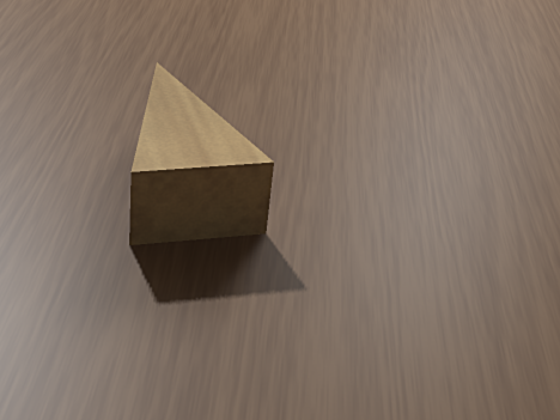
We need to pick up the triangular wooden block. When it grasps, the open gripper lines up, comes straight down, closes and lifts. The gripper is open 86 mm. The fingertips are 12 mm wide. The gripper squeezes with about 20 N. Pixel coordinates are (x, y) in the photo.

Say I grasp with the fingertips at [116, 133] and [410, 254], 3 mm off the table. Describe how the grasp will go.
It's held firmly, and lifts cleanly.
